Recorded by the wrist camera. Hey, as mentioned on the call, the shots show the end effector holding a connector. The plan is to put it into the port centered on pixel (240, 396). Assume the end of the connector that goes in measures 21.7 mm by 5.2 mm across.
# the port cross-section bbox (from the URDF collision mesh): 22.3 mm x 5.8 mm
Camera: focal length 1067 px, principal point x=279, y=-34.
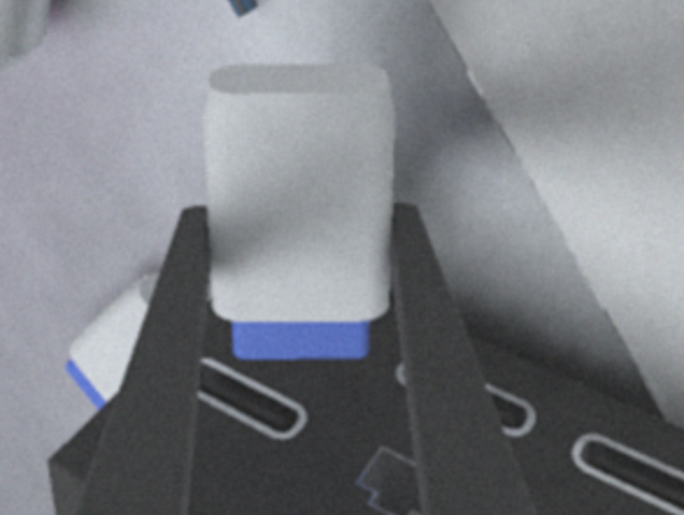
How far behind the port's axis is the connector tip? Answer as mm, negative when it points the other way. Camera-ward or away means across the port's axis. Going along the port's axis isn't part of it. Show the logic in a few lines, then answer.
Leading end at x=301, y=347, port at x=240, y=396
Gap along the axis ≈ 14.7 mm
Pushed straight in, it lands at x=302, y=413
Its miss has a component of 19.3 px toward the viewer
Scale that way ≈ 4.72 px/mm
Offset = 19.3 / 4.72 = 4.1 mm
=> -4.1

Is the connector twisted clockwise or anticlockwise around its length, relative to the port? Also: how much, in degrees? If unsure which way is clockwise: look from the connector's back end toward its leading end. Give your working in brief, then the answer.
Across its leading end, its midline runs from x=233, y=348 to x=368, y=347
Matched to the port, that would run from x=246, y=321 to x=359, y=375
So it's rolled about 33° anticlockwise
=> Anticlockwise, 33°

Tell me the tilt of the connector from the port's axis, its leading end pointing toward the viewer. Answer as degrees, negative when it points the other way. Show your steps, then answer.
If it were straight, the connector would be seen about 45° from end-on
It's seen about 47° from end-on
Its back end leans 47 - 45 = 2° away from the viewer, so its leading end points toward the viewer
=> 2

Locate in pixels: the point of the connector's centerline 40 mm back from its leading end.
x=298, y=136

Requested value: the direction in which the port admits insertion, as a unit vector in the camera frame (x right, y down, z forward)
[0.02, 0.91, 0.42]

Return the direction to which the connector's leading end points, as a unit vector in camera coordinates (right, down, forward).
[0.02, 0.91, 0.40]
